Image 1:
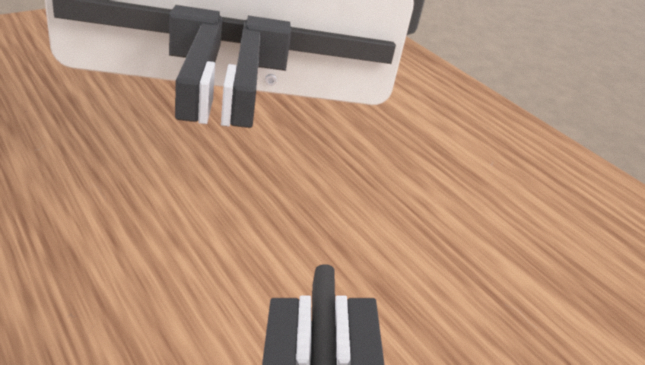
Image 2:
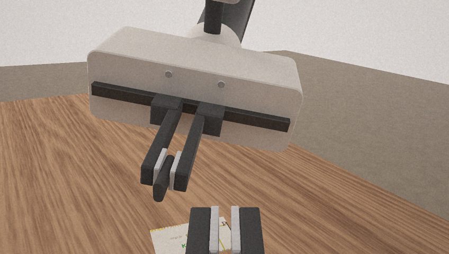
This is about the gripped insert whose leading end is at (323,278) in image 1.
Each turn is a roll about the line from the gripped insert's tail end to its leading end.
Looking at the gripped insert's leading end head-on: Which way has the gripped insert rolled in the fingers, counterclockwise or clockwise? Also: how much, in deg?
Counterclockwise, 8 degrees

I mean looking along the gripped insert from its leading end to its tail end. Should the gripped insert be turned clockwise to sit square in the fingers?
Yes
